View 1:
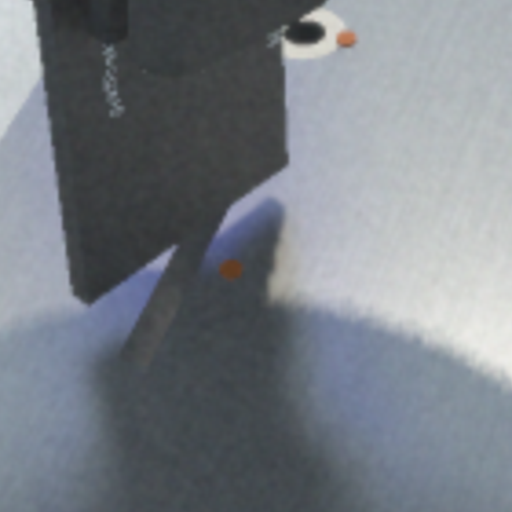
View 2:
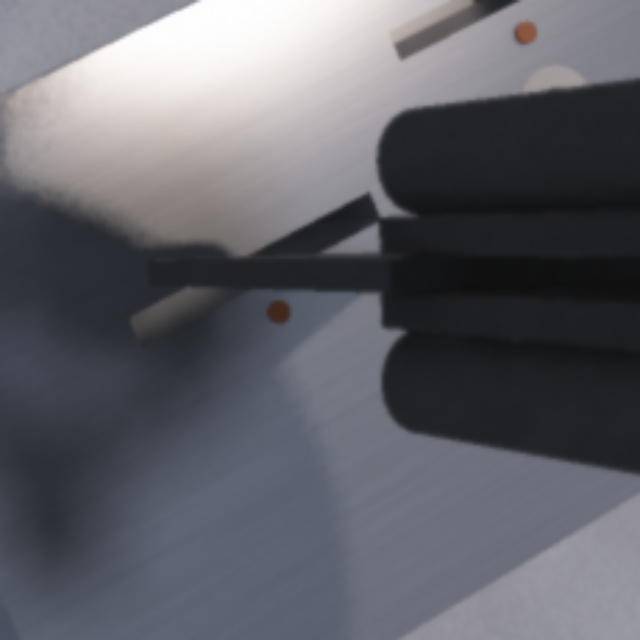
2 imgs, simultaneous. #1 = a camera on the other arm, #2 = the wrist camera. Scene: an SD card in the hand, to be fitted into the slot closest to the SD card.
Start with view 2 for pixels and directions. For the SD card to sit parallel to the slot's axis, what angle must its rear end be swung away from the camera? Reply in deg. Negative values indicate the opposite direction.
-2

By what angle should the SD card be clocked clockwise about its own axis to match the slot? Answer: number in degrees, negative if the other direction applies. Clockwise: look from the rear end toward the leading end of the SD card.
-24

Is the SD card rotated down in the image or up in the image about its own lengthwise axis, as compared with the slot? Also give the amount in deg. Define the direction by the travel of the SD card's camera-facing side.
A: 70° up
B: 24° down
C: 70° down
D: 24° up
D

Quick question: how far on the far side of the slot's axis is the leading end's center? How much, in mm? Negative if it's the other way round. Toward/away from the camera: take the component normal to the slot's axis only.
0.2

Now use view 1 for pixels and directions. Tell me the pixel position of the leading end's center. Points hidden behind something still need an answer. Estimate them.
(183, 230)

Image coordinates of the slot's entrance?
(185, 260)

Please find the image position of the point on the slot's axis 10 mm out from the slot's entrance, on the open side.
(175, 176)

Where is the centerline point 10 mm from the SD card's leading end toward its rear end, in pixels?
(175, 140)

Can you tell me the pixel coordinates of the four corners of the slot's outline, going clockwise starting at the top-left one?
(219, 164), (249, 170), (147, 366), (116, 358)

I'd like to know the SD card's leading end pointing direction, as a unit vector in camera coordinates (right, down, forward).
[0.12, 0.80, 0.59]

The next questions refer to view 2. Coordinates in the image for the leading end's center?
(280, 267)

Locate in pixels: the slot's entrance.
(258, 268)

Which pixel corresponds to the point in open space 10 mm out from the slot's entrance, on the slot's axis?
(319, 270)

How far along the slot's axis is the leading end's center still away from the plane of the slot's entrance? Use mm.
3.5 mm

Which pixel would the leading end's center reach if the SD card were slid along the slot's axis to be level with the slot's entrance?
(260, 267)

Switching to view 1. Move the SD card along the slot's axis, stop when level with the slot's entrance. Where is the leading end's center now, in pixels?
(186, 259)

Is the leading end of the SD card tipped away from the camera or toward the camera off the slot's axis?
Toward

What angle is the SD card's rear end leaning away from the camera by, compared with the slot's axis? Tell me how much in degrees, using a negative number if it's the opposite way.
2
